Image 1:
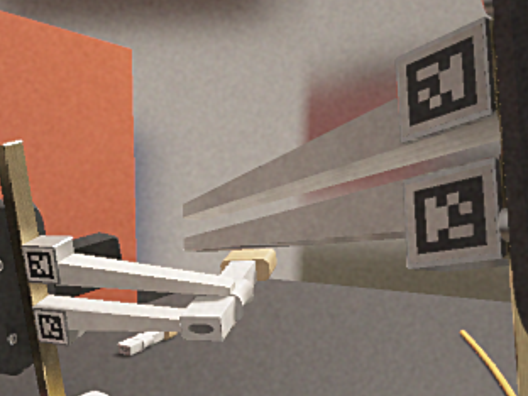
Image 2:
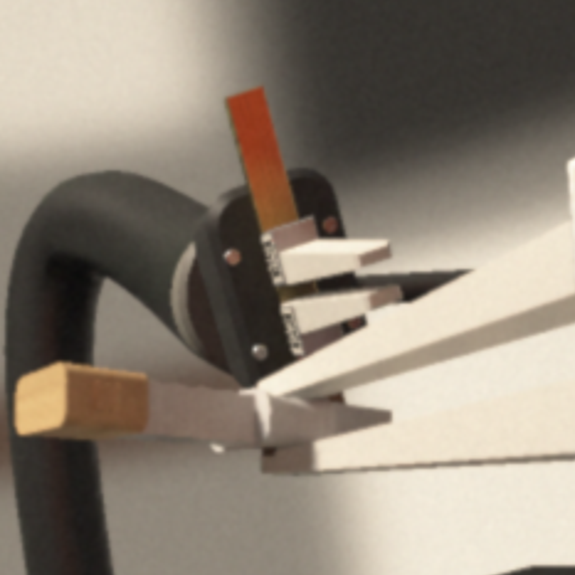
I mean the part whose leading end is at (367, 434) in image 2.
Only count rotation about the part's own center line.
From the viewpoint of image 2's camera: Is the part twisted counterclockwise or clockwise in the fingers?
clockwise
